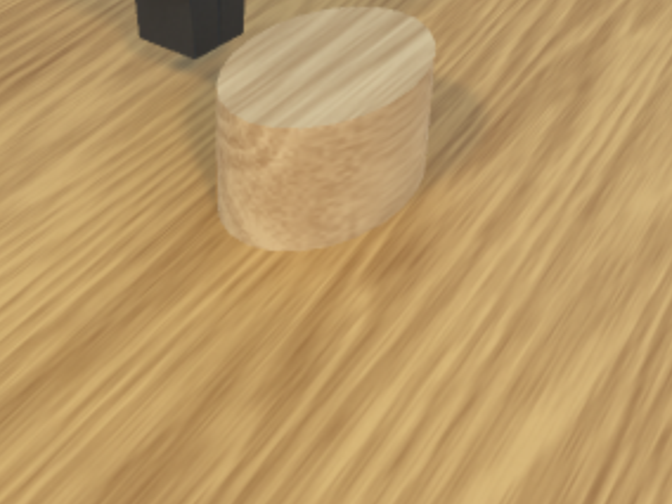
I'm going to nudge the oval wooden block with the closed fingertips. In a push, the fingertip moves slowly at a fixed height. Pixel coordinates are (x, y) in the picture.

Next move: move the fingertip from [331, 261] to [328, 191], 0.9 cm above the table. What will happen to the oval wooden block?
It slides along with almost no turn.
